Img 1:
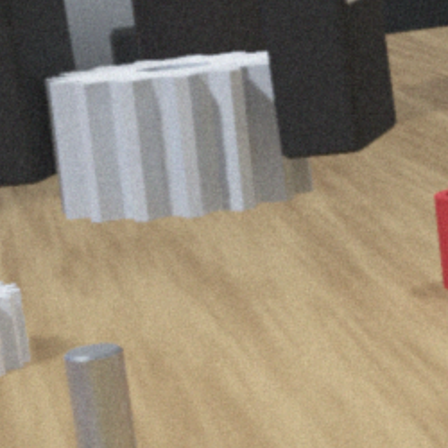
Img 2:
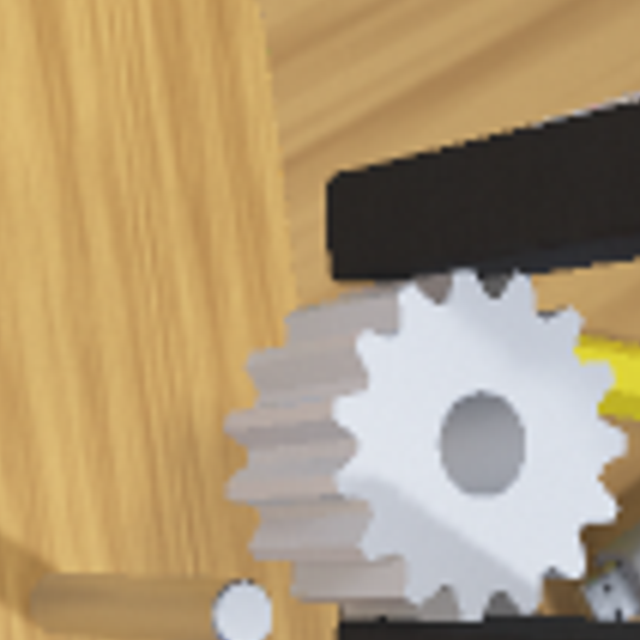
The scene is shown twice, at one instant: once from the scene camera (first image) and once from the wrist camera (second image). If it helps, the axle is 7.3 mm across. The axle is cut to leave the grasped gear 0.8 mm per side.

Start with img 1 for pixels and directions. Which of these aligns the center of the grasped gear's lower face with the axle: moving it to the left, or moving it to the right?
left
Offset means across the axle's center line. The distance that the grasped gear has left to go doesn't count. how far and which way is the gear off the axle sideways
13.7 mm right
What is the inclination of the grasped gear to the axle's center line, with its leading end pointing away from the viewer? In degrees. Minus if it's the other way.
-1
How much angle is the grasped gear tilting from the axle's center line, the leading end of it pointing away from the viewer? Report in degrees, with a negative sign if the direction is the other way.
-1
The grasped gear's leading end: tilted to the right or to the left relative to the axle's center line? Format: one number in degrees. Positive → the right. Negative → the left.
-1
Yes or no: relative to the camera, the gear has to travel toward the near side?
No
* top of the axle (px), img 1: [92, 349]
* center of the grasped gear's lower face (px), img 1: [188, 199]
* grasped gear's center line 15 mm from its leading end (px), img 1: [174, 69]
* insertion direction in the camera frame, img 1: [0.12, 0.96, 0.27]
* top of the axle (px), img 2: [244, 615]
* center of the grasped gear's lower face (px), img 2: [363, 455]
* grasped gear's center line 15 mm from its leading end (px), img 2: [480, 444]
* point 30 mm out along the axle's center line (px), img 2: [460, 629]
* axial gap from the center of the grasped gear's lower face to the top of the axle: 17.4 mm
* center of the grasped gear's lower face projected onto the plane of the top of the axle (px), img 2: [246, 462]
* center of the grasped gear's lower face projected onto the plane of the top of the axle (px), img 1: [208, 344]
